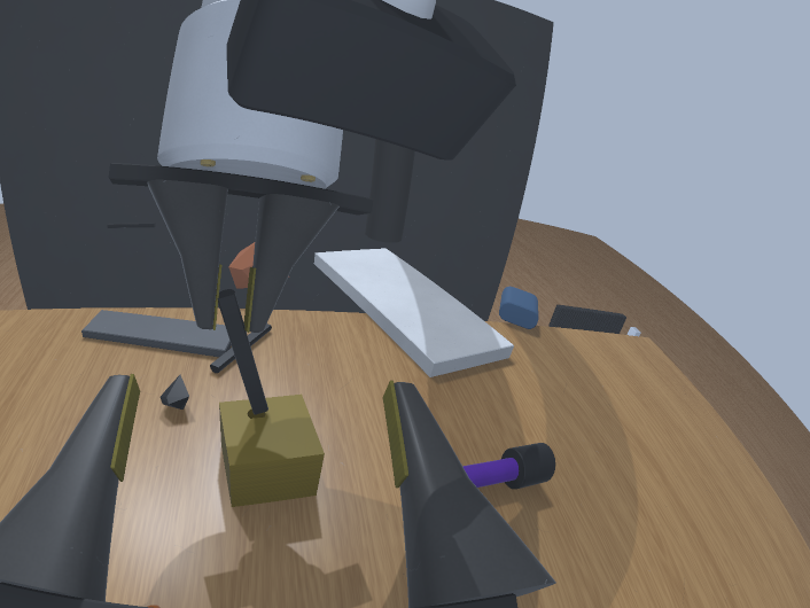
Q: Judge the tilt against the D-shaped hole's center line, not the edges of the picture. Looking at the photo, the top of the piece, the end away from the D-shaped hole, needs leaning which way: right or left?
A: right
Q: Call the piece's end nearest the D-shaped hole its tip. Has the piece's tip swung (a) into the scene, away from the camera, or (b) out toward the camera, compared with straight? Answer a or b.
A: a
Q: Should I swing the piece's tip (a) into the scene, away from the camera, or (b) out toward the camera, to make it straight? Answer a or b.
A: b
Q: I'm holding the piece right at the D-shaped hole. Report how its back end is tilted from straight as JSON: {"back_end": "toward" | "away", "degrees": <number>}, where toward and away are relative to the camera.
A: {"back_end": "toward", "degrees": 2}
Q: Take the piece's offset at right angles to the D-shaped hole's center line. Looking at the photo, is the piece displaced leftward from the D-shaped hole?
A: No
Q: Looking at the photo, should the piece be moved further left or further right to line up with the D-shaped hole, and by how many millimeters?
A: Further left, 2 mm
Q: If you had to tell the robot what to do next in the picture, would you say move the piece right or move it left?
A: I'd say move it left.
